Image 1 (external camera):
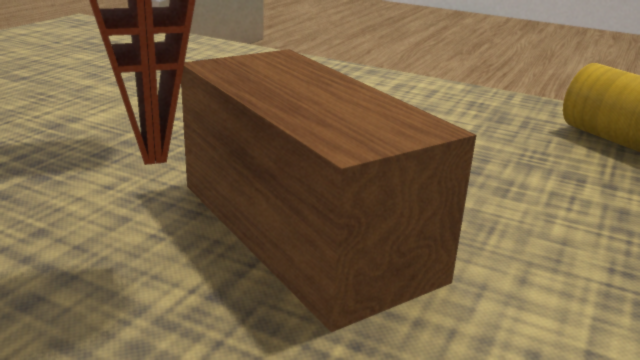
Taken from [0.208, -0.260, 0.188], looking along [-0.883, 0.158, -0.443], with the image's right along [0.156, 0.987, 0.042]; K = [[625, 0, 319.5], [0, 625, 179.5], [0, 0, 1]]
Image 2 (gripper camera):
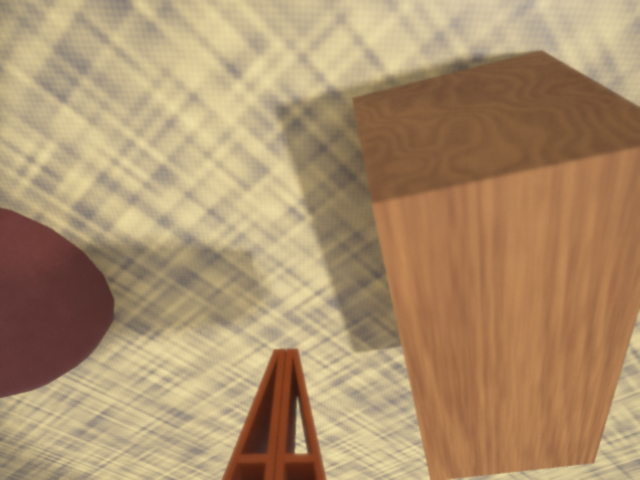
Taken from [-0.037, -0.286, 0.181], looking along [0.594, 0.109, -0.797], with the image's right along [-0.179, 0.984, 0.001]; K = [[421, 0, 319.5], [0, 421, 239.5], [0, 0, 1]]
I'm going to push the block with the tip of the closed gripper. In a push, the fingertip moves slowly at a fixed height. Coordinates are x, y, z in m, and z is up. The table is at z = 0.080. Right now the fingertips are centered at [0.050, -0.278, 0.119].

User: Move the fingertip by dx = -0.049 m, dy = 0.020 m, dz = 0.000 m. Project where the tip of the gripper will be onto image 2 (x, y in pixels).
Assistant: [438, 220]

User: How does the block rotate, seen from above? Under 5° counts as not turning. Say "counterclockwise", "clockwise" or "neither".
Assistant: clockwise
